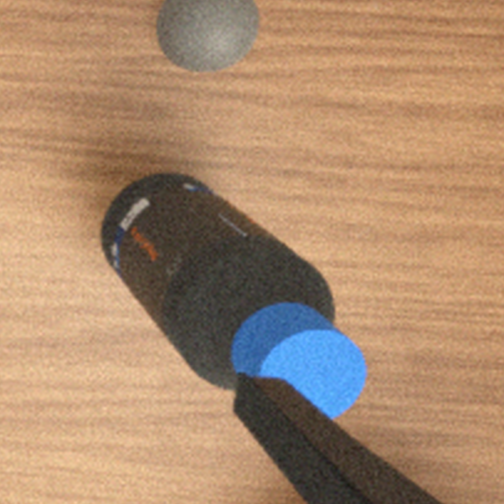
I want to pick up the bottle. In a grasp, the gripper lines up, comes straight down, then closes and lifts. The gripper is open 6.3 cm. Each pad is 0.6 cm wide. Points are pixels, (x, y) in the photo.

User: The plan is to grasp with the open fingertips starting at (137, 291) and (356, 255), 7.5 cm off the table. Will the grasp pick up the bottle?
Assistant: No
